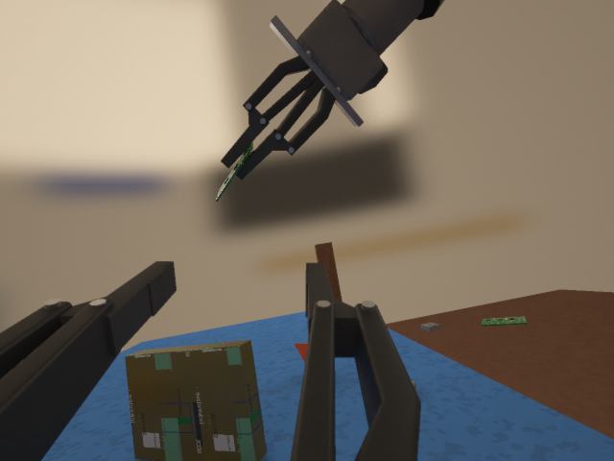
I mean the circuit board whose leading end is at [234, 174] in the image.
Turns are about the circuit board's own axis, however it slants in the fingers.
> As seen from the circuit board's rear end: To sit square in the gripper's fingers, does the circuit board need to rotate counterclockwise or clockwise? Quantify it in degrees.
Counterclockwise, 9°
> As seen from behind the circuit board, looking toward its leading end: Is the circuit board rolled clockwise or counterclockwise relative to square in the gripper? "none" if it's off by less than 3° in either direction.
Clockwise
